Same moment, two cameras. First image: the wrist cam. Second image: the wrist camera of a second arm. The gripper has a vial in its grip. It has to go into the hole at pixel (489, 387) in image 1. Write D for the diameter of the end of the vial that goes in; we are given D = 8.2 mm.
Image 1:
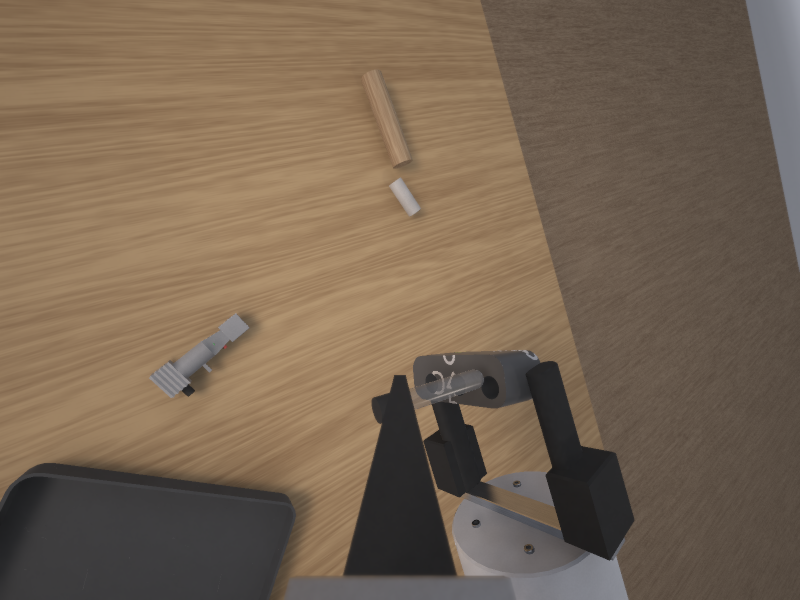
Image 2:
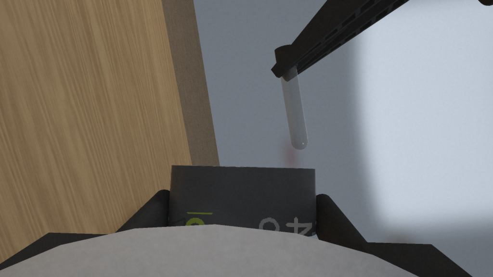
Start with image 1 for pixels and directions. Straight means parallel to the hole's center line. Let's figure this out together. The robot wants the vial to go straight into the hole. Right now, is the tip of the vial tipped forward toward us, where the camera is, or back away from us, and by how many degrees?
Forward toward us, 12 degrees.

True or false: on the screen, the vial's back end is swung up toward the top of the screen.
False

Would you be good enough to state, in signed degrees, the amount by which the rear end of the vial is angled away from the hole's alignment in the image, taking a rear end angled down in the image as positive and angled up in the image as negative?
+6°

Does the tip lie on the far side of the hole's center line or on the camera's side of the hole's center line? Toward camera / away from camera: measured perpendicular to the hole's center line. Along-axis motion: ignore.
Camera's side

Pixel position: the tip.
(481, 376)

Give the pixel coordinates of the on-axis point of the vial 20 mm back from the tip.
(442, 389)

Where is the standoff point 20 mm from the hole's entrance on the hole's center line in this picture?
(458, 394)

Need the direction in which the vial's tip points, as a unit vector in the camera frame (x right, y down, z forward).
[0.89, -0.16, 0.43]

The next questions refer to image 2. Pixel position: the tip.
(301, 149)

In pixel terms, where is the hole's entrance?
(294, 168)

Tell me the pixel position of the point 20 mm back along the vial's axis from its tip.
(294, 109)

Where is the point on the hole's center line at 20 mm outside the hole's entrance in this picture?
(295, 125)

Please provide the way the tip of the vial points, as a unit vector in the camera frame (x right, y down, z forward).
[0.17, 0.99, 0.03]

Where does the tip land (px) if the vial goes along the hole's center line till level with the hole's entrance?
(301, 168)

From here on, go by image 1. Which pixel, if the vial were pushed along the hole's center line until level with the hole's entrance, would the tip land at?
(495, 374)

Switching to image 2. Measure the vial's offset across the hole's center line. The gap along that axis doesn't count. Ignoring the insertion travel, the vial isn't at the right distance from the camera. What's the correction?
Bring it closer to the camera.

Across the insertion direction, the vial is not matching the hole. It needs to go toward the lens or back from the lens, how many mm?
Toward the lens, 7 mm.
